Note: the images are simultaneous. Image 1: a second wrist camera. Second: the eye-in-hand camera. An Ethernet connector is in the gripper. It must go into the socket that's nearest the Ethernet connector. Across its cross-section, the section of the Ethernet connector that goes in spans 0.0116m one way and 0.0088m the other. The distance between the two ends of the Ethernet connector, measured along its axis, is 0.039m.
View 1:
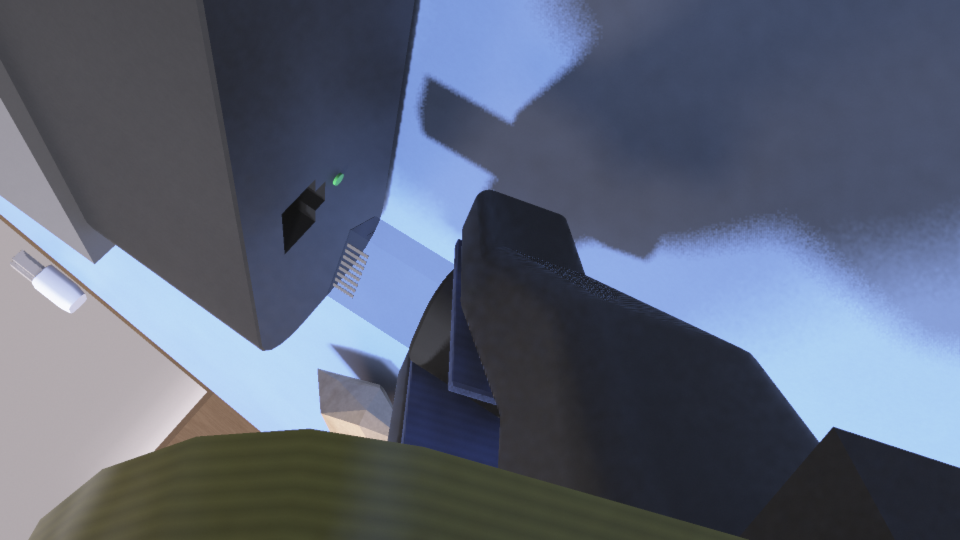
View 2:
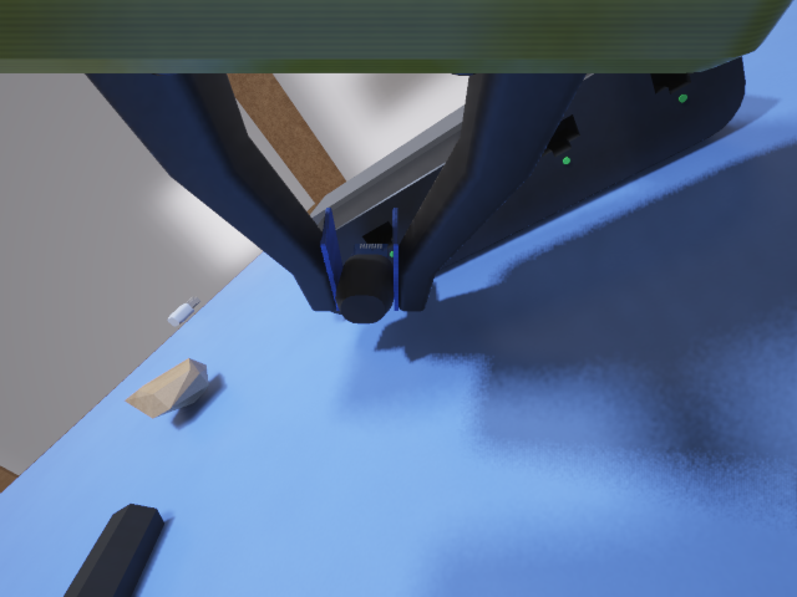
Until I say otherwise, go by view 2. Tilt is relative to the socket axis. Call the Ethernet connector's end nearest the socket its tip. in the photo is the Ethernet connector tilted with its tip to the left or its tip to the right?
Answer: left

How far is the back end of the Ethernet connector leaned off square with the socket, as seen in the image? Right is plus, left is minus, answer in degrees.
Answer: 4°

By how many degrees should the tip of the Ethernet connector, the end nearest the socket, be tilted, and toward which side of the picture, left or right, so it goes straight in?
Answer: 4° to the right

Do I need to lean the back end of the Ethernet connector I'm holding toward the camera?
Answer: No.

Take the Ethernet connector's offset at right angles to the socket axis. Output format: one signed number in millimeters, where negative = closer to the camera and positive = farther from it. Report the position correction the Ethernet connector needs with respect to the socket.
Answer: -3

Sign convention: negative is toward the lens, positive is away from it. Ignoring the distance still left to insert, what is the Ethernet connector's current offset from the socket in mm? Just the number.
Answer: 3

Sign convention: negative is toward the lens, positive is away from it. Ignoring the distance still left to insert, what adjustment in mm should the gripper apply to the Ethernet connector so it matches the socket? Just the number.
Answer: -3

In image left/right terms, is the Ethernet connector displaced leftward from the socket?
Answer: Yes

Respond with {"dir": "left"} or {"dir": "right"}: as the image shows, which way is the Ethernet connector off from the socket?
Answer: {"dir": "left"}

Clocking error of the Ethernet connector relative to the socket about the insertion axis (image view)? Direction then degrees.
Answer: CW 32 deg
